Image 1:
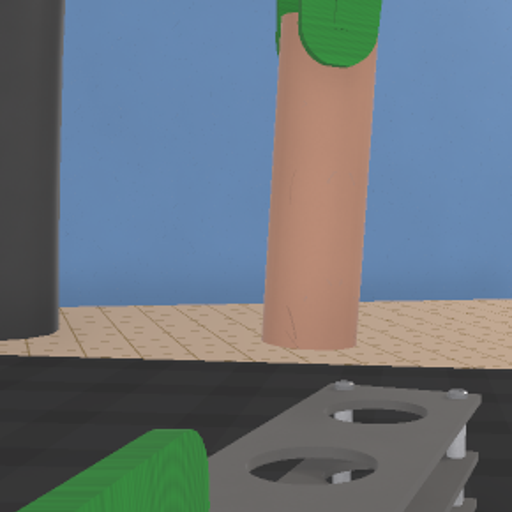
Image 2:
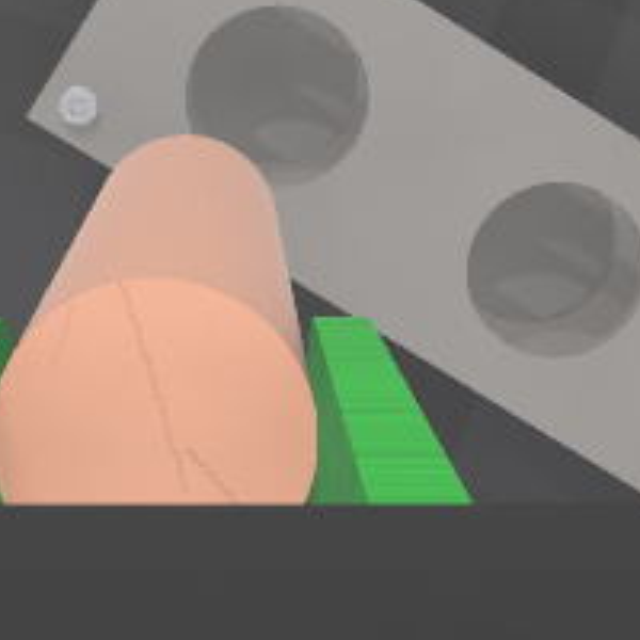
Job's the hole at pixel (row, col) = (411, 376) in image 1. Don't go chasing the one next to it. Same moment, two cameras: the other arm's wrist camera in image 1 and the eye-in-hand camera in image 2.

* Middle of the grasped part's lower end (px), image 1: [309, 342]
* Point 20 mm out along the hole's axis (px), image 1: [379, 331]
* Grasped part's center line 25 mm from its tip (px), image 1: [315, 244]
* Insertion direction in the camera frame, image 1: [-0.04, 1.00, 0.09]
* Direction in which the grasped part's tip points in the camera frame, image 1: [-0.08, 0.99, 0.08]
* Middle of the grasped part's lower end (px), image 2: [186, 225]
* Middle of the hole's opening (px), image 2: [277, 97]
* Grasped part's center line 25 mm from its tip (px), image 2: [179, 268]
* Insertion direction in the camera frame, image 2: [0.01, -0.14, 0.99]
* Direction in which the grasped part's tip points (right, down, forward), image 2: [0.00, -0.10, 1.00]
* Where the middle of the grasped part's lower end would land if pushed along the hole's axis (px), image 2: [190, 199]
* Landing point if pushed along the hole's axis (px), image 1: [307, 403]
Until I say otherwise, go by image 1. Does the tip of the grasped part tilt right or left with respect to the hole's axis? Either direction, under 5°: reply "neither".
neither
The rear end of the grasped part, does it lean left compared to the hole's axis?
No
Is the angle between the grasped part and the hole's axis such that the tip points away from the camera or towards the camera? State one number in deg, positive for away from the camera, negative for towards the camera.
0
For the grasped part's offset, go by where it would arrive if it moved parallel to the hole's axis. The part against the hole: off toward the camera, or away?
away
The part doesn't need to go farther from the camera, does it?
No, it doesn't.
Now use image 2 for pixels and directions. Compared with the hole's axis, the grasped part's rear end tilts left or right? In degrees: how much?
0°
